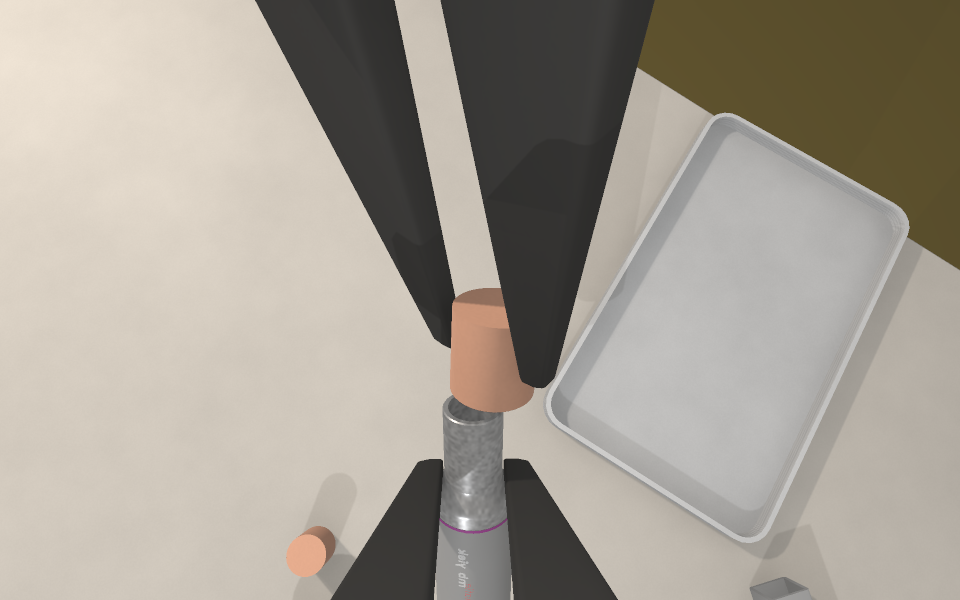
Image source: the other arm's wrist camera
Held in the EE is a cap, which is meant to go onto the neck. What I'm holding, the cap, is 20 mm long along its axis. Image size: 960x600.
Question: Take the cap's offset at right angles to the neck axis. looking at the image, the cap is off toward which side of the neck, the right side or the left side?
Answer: the right side
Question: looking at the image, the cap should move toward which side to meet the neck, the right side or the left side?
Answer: the left side
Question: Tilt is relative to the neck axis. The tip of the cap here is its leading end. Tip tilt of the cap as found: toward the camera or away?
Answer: As found, the tip is tilted 2.1° away from the camera.
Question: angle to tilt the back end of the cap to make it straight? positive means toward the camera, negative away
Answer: -2.1°
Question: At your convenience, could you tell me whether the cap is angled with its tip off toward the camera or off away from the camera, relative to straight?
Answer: Away
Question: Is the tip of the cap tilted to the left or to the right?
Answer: The tip is tilted to the left.
